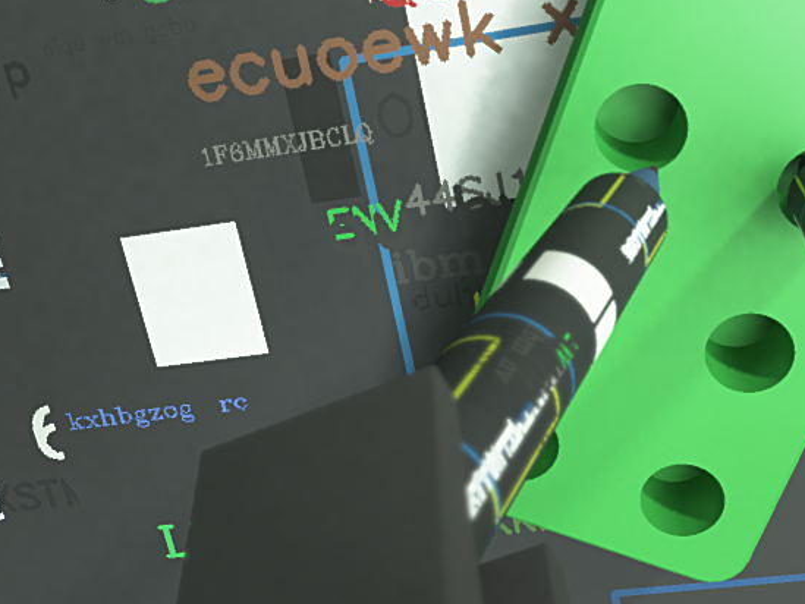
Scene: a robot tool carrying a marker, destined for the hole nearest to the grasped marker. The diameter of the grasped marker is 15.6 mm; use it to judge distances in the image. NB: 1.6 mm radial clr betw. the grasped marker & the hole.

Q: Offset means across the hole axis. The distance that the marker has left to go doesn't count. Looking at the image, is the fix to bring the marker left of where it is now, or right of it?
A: The fix is to bring it left.
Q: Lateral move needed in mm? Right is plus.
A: -0.8 mm
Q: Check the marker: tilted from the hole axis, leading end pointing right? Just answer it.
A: Yes
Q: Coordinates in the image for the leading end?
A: x=653, y=169
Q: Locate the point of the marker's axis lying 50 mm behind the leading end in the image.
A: x=576, y=279
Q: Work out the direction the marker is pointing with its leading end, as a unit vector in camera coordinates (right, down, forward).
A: [0.38, -0.31, 0.87]
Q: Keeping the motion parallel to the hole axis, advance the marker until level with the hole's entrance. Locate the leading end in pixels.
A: x=644, y=128
